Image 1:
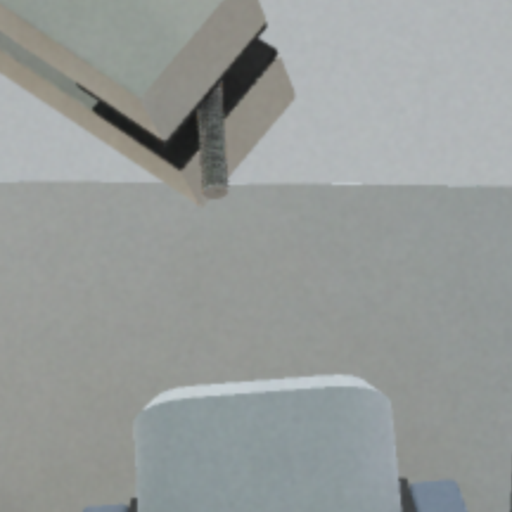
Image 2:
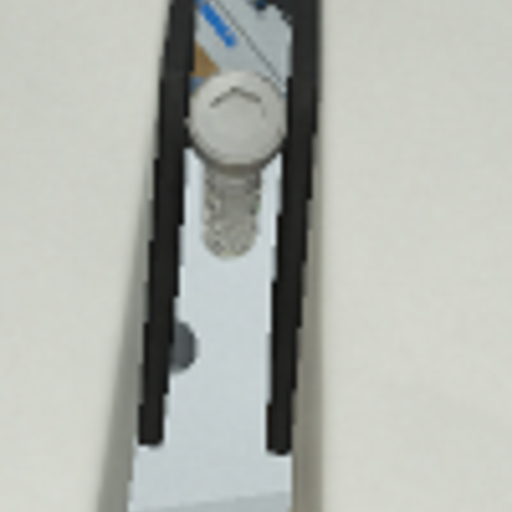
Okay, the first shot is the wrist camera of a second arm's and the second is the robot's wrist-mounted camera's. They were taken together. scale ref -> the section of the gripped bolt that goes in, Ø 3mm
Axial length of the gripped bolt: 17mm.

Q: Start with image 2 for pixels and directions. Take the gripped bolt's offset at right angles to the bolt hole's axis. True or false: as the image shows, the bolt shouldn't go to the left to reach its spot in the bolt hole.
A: False
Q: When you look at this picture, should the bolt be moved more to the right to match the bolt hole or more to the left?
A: left
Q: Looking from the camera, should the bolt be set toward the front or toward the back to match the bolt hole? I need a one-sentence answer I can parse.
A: It should be set toward the back.
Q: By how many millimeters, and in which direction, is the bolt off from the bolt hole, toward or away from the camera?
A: 1.5 mm toward the camera
